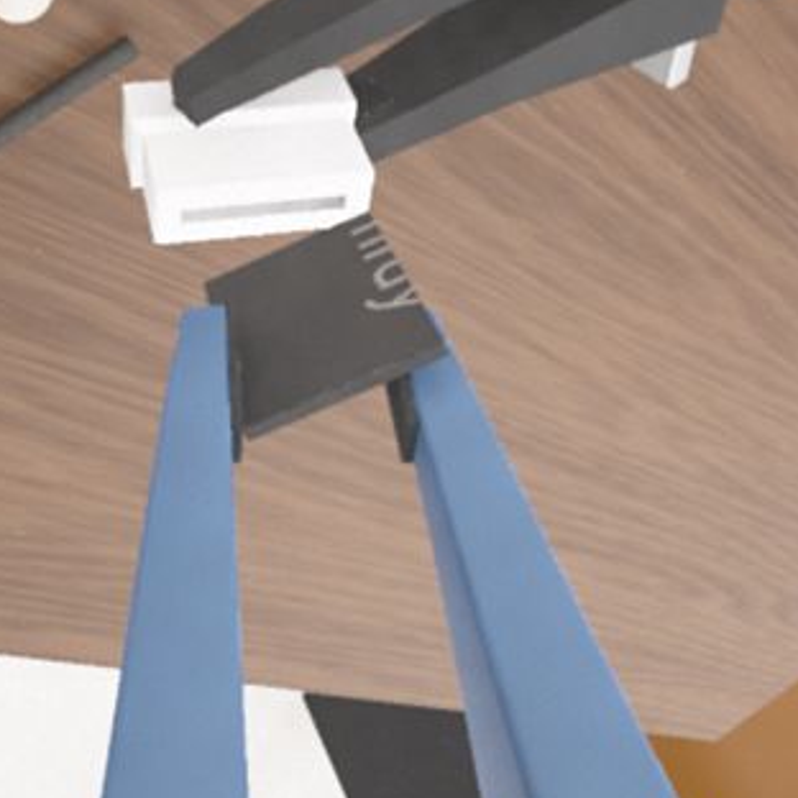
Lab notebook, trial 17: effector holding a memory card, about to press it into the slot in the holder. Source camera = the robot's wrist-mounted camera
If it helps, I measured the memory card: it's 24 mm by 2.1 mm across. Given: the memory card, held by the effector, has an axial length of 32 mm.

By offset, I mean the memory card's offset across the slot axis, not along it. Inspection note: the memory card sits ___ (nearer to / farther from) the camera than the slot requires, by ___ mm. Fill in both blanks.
Nearer to, 4.5 mm
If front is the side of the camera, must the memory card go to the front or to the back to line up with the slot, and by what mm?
To the back, 4.5 mm.
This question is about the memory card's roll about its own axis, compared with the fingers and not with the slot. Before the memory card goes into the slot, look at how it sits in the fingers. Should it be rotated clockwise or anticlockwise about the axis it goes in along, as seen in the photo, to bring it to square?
It should be rotated clockwise.
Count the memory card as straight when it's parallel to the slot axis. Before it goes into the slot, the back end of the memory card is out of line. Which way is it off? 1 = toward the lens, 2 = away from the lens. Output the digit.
1
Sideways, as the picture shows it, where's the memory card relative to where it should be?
Too far right
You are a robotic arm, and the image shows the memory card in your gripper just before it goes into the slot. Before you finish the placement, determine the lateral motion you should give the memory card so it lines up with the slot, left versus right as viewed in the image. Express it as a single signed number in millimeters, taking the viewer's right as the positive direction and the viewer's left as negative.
-1.2 mm
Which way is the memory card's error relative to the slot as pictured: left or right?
Right
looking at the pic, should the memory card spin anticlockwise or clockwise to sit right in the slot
clockwise
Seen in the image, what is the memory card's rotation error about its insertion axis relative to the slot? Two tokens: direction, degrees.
anticlockwise 23
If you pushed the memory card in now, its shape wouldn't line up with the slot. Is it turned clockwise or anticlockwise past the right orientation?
It's turned anticlockwise past it.
